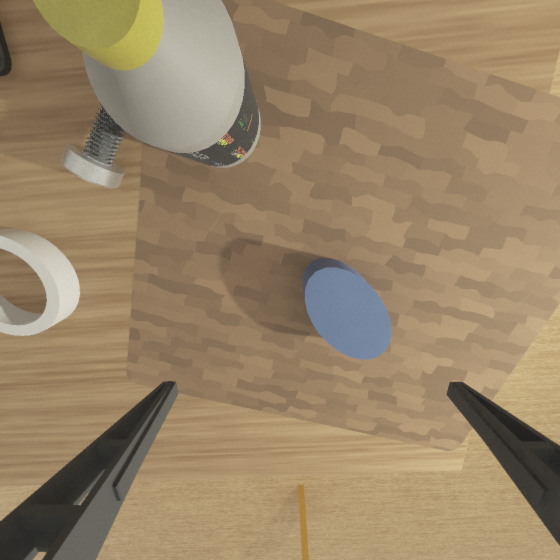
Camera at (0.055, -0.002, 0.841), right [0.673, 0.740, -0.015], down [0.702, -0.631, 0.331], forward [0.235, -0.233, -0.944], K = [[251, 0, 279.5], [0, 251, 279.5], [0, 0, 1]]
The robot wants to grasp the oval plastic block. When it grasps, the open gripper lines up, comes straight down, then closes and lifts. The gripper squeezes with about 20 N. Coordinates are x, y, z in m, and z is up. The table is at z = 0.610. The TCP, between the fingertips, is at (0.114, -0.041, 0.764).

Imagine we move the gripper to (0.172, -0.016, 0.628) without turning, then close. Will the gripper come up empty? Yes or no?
No

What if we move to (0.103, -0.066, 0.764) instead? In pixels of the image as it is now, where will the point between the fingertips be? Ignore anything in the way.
(244, 404)

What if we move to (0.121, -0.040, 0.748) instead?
(320, 368)

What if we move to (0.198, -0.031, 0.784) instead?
(479, 543)

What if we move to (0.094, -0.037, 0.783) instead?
(285, 386)

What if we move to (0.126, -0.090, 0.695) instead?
(257, 362)

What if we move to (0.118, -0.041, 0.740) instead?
(311, 356)

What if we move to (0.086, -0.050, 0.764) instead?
(243, 353)

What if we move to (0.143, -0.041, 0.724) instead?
(336, 365)
